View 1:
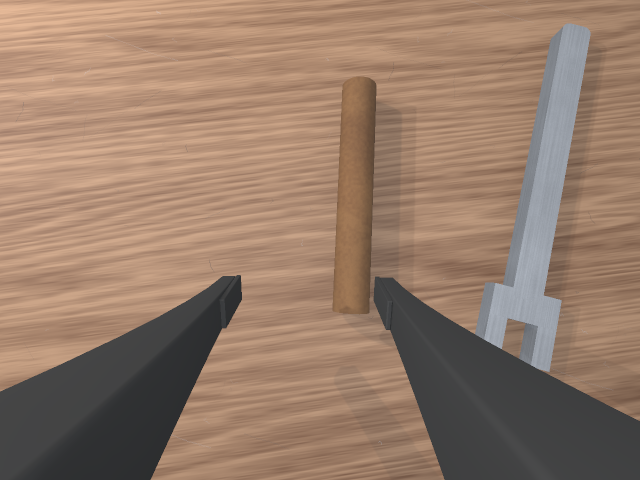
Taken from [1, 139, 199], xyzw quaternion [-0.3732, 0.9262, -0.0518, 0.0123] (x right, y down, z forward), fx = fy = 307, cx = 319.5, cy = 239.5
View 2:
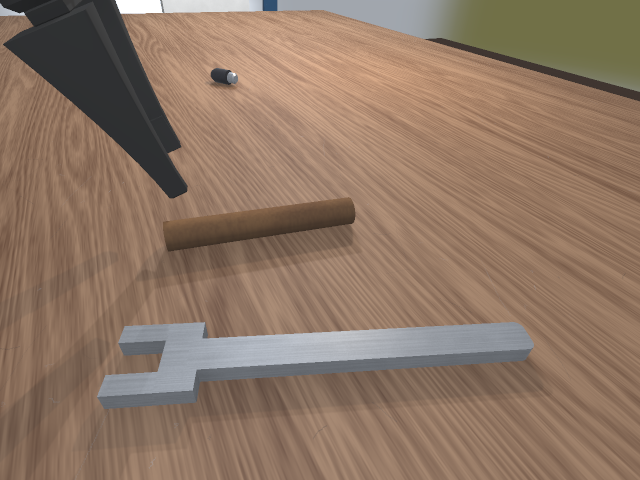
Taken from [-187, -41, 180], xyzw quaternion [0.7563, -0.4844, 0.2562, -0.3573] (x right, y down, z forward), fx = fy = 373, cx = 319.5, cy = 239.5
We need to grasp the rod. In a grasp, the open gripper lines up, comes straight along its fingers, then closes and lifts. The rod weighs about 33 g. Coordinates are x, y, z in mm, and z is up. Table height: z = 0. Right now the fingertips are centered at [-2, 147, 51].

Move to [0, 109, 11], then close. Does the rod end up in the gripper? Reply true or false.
true

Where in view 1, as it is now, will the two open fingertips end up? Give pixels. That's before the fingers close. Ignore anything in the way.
[298, 238] and [400, 239]

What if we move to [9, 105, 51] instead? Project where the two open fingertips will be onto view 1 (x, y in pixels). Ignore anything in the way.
[286, 209] and [414, 210]

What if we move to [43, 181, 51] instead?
[123, 274] and [256, 275]

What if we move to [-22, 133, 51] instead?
[292, 296] and [424, 297]

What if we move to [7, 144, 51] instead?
[232, 270] and [363, 271]
